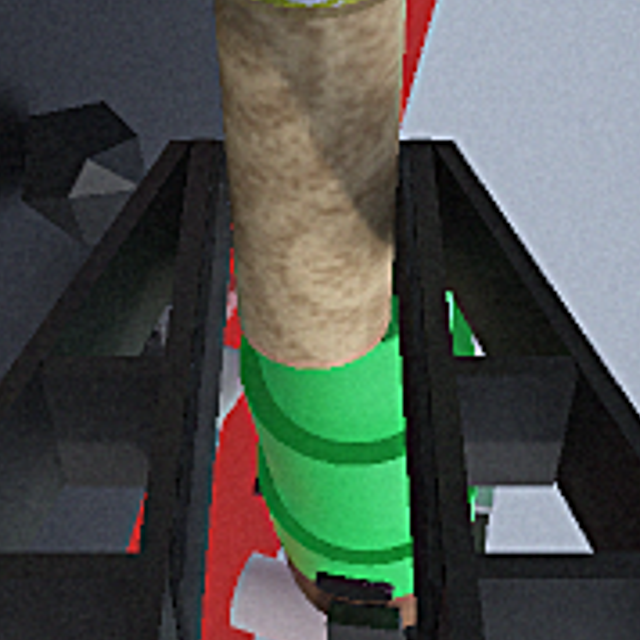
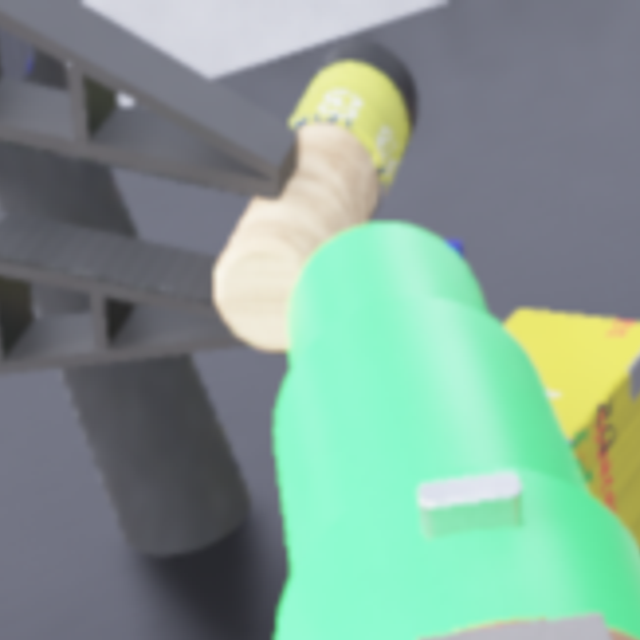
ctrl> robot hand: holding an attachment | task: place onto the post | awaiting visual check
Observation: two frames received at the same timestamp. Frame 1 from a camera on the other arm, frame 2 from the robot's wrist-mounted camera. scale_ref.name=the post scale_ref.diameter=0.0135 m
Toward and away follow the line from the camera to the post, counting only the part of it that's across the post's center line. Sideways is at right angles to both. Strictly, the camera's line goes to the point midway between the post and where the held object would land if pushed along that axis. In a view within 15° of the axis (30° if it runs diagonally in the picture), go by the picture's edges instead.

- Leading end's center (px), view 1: (343, 249)
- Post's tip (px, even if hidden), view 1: (314, 318)
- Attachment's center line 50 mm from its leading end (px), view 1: (364, 429)
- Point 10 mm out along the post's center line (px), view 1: (315, 390)
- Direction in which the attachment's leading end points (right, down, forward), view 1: [-0.07, -0.48, -0.87]
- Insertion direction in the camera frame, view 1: [0.00, -0.71, -0.71]
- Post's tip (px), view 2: (269, 301)
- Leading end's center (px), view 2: (386, 327)
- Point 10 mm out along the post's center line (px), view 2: (249, 343)
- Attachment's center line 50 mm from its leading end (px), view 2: (452, 576)
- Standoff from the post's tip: 5.7 mm
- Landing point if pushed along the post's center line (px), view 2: (394, 304)
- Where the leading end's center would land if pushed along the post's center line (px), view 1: (344, 208)
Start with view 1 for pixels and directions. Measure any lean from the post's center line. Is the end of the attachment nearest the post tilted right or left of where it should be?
left
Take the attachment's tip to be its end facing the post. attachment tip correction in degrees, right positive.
3.9
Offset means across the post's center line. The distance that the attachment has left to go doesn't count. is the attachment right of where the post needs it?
yes
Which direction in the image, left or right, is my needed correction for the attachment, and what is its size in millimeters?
Left, 2.8 mm
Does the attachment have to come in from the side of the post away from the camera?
Yes
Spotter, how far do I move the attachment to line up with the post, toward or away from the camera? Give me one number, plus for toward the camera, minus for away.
+14.7 mm
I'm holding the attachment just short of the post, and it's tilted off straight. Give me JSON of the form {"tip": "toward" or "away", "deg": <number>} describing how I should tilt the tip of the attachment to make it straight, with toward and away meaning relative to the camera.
{"tip": "away", "deg": 16.3}
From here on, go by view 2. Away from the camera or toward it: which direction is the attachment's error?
Toward the camera.
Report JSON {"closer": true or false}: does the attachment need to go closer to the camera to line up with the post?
{"closer": false}
